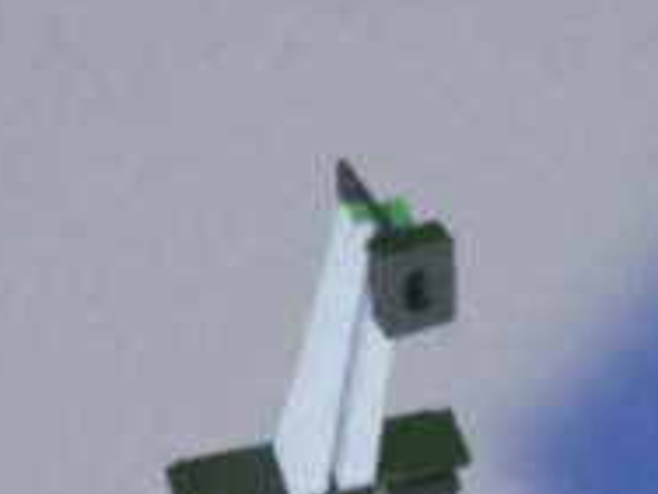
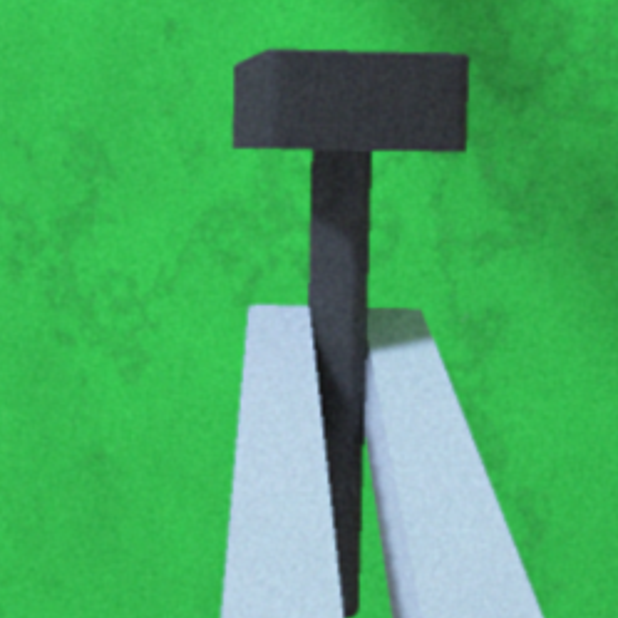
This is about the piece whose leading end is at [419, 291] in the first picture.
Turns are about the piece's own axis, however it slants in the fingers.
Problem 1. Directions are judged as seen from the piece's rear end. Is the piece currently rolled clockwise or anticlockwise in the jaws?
clockwise

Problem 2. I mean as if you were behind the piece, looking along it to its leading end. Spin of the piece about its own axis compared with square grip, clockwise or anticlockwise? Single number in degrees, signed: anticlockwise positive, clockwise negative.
-7

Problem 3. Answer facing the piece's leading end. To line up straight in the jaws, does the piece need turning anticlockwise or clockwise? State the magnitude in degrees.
clockwise, 7°
